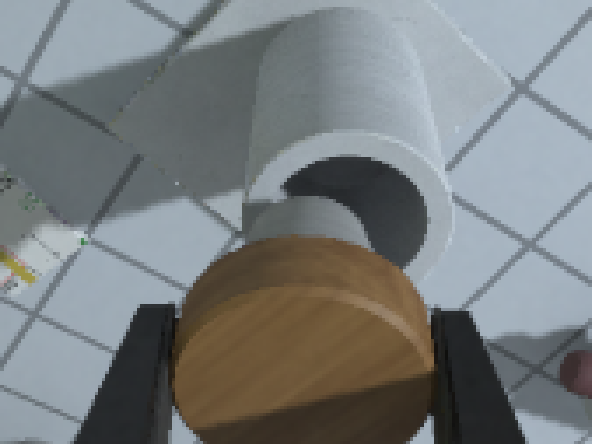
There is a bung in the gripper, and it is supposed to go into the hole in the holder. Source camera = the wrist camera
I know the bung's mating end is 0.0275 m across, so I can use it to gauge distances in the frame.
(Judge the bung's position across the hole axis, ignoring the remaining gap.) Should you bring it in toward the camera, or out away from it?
In toward the camera

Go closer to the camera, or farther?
Closer.

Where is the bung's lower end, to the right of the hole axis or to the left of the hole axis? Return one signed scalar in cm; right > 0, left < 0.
-0.69

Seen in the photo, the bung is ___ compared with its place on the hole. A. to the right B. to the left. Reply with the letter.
B

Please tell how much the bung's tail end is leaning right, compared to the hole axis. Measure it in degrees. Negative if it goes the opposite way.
-1

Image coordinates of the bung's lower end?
(307, 244)

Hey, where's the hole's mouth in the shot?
(347, 225)

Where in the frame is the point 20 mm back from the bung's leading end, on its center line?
(304, 320)

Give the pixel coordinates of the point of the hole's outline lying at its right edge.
(428, 224)

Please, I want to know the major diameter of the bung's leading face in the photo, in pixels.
117

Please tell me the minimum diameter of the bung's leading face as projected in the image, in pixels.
93

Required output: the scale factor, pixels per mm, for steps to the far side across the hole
4.7

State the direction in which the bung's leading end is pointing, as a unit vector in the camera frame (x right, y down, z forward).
[0.04, -0.58, 0.82]

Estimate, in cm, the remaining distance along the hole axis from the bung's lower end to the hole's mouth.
0.03 cm

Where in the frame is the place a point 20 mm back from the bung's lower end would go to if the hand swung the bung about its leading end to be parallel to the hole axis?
(306, 319)

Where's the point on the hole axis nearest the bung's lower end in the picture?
(347, 226)

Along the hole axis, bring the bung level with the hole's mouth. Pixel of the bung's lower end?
(307, 243)
